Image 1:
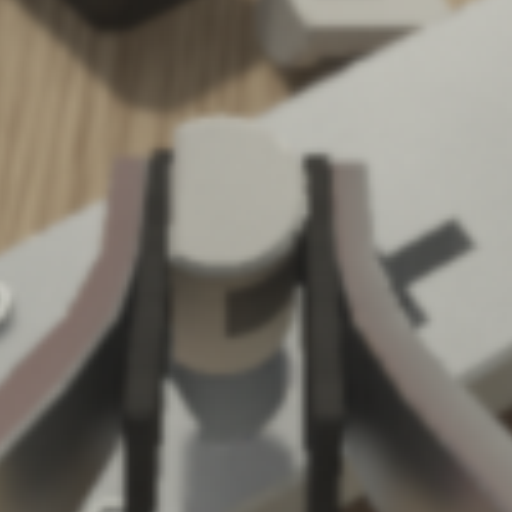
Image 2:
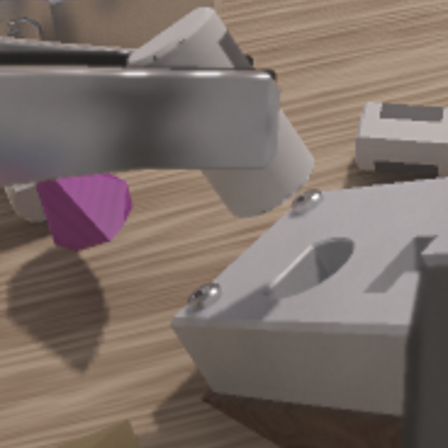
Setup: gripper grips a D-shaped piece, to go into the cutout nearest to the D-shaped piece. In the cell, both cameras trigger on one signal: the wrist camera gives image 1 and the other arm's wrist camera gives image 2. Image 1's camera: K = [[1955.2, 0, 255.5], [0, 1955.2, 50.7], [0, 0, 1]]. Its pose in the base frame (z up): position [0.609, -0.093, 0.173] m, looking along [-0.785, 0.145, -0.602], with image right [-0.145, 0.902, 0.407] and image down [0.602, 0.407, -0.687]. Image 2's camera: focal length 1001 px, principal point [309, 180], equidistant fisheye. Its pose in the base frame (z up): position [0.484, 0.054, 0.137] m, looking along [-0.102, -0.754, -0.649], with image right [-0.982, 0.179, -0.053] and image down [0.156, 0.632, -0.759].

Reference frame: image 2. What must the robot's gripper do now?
Swing the D-shaped piece's back end 5° to the right and 4° further from the camera, pivoting on its tip. Twist it 32° anticlockwise, as seen from its back end. Move the D-shaped piece 1.6 mm to the left and 1.1 mm further from the camera. Then guide it straight in.
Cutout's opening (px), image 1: [216, 373]
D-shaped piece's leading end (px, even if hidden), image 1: [220, 303]
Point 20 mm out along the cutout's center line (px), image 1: [204, 291]
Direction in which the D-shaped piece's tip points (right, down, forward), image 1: [-0.02, 0.45, 0.89]
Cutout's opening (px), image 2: [307, 267]
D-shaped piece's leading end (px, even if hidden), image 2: [274, 189]
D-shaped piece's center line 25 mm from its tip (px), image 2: [181, 54]
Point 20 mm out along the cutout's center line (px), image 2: [245, 159]
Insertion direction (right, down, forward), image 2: [0.46, 0.83, 0.31]
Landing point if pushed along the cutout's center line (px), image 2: [317, 264]
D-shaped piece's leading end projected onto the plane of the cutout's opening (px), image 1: [228, 360]
